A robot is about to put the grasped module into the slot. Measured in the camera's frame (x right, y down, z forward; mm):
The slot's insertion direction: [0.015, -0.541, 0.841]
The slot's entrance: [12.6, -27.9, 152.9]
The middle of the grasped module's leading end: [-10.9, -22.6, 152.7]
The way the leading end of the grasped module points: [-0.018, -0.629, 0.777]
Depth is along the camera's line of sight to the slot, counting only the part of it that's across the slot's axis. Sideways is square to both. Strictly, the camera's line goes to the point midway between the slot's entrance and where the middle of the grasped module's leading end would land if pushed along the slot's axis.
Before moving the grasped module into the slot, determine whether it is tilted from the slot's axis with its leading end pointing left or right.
Left
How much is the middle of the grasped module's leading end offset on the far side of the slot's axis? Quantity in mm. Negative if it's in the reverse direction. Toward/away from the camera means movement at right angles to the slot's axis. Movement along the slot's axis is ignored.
5
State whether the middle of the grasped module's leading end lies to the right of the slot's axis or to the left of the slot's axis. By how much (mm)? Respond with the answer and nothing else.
Left, 23 mm
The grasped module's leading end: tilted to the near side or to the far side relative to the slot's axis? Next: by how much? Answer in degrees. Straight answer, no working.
Near side, 6 deg
